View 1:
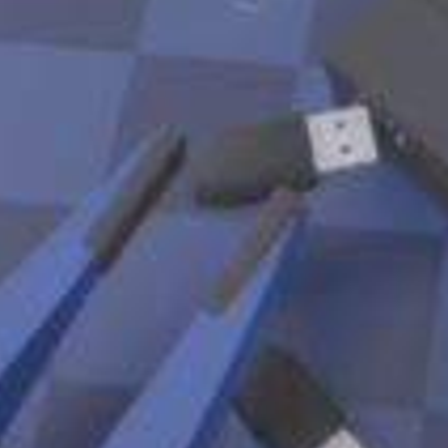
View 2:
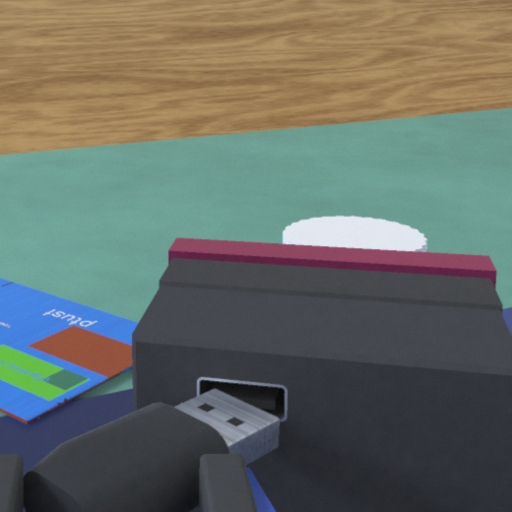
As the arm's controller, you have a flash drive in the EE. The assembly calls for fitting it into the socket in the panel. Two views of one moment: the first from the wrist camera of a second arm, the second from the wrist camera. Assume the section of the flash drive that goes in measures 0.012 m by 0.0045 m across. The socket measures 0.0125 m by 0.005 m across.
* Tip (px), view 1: (372, 136)
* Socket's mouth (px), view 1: (380, 119)
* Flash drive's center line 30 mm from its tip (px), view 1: (219, 170)
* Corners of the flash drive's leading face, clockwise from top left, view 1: (365, 104), (377, 158), (380, 168), (367, 115)
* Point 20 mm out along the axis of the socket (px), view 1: (305, 188)
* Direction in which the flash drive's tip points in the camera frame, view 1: [0.96, -0.21, 0.15]
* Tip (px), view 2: (246, 416)
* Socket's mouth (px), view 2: (241, 399)
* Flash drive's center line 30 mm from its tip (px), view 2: (87, 496)
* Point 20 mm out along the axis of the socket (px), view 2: (222, 474)
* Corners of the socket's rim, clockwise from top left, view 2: (199, 379), (284, 387), (284, 419), (199, 410)
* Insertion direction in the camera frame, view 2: [0.26, -0.18, 0.95]
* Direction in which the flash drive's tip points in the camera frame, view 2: [0.74, -0.10, 0.66]
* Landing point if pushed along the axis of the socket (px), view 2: (248, 405)
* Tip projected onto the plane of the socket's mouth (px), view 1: (384, 125)
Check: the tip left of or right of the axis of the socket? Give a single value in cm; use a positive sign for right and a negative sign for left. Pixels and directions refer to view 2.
0.1
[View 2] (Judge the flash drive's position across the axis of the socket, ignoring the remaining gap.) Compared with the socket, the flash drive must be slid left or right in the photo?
Left
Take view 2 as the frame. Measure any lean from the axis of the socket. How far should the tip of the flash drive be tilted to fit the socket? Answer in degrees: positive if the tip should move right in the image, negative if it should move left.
-32°
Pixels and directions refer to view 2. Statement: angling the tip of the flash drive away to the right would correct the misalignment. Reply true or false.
false
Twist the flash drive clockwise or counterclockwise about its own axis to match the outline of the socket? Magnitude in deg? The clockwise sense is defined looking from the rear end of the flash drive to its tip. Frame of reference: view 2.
Counterclockwise, 1°
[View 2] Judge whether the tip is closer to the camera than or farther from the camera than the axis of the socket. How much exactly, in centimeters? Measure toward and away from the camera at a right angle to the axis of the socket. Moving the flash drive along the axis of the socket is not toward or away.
Farther, 0.1 cm
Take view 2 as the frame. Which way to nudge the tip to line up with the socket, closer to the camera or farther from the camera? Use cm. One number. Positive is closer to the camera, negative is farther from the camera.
0.1
